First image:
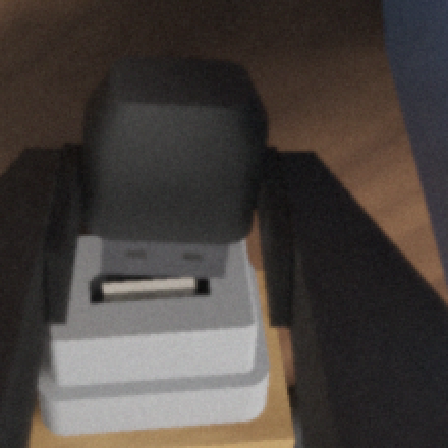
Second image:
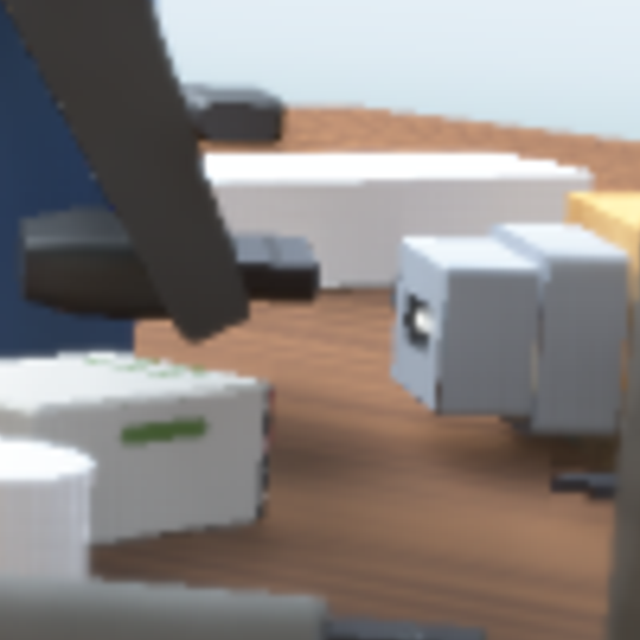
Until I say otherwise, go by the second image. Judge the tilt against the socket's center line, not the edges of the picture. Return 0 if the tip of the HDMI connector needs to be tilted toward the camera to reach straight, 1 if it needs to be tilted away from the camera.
1
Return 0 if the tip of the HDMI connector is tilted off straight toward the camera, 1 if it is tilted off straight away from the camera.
0
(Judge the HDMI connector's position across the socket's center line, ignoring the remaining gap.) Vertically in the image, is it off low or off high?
High
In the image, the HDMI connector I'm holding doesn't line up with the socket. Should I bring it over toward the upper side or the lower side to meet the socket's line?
lower
